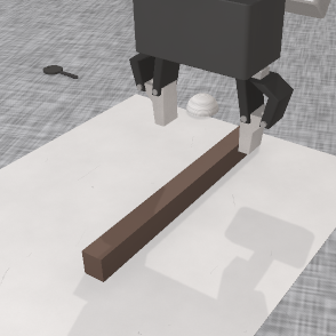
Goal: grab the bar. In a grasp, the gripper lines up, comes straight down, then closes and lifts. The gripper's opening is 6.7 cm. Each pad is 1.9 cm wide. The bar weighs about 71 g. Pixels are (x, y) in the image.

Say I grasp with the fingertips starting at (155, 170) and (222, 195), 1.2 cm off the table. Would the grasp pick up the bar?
Yes.
